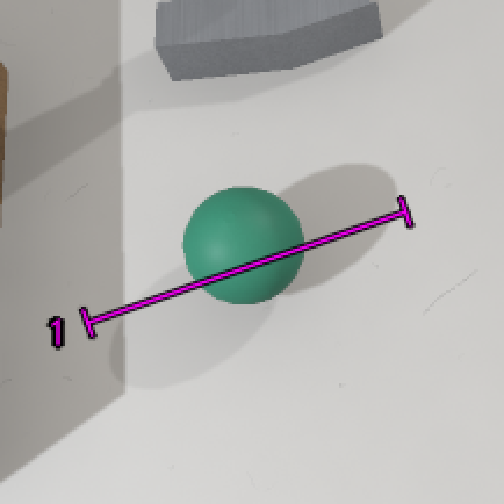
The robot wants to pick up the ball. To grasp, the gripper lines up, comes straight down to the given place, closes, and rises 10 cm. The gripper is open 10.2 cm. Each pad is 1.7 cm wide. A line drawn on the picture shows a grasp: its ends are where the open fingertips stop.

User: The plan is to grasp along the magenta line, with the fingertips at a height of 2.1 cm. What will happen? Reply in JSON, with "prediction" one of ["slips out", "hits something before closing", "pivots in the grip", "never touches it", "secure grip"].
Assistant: {"prediction": "secure grip"}
